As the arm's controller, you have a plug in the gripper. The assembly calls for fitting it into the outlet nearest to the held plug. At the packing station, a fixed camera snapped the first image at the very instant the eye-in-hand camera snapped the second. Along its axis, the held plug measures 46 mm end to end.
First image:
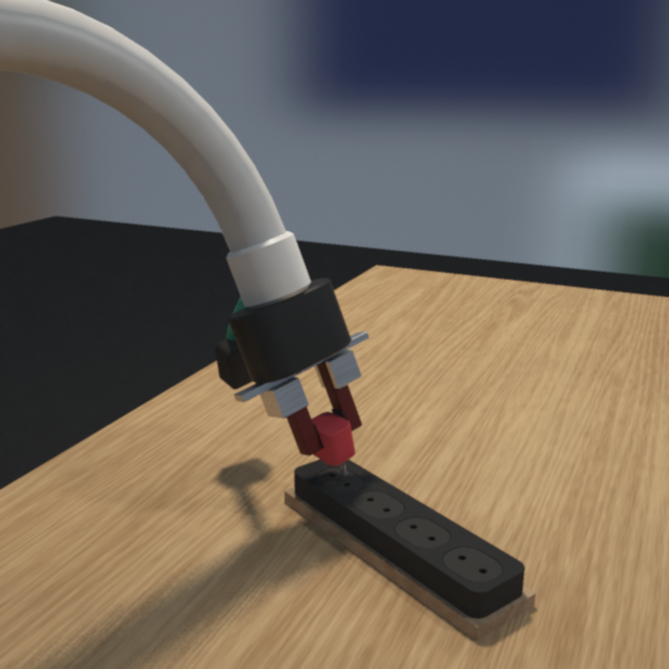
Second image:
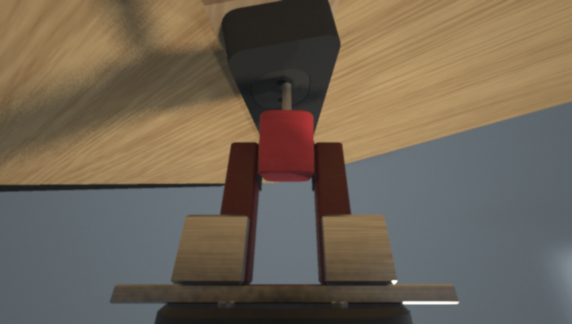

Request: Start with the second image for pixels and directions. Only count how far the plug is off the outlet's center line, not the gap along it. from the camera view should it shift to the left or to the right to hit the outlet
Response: to the left

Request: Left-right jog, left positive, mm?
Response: 2.9 mm

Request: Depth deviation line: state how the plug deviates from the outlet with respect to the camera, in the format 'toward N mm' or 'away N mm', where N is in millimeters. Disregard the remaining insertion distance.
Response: toward 5.8 mm

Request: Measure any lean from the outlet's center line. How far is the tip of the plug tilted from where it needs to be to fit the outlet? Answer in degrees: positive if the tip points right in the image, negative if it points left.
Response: +12°

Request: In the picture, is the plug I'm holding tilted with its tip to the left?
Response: No

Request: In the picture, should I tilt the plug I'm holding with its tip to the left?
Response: Yes
